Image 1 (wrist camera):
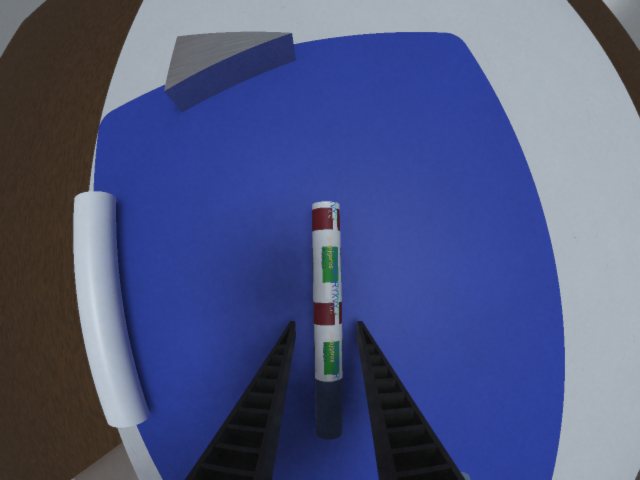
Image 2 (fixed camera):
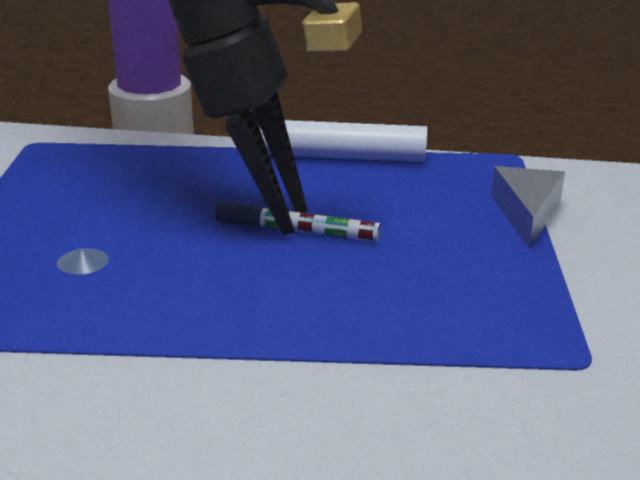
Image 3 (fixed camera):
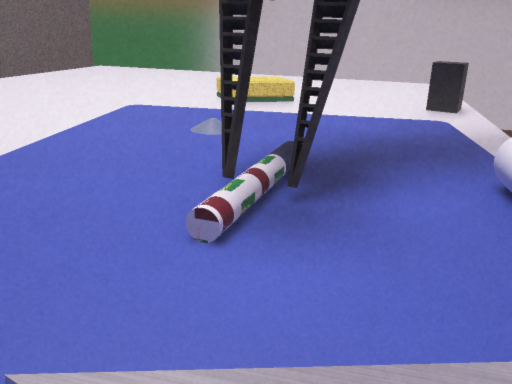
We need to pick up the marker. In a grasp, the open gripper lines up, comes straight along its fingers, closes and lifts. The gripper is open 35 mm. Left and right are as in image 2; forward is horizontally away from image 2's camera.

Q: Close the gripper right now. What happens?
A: It's held firmly, and lifts cleanly.
